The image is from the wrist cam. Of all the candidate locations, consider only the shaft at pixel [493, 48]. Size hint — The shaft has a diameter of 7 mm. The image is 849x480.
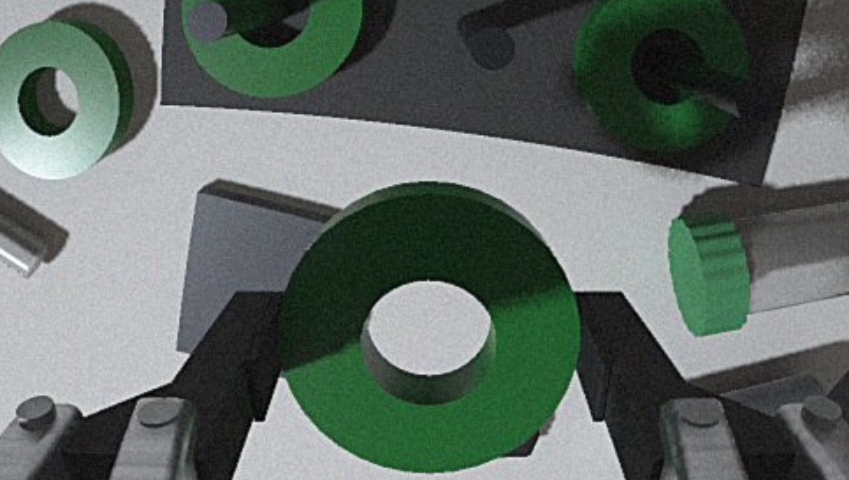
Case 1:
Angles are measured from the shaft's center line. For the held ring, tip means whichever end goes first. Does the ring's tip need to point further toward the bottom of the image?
No
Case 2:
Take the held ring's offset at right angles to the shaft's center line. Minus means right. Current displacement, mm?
10.0 mm
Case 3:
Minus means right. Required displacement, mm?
-10.0 mm
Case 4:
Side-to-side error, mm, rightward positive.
-10.0 mm
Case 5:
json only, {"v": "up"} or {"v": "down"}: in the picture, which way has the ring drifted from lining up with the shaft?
{"v": "down"}
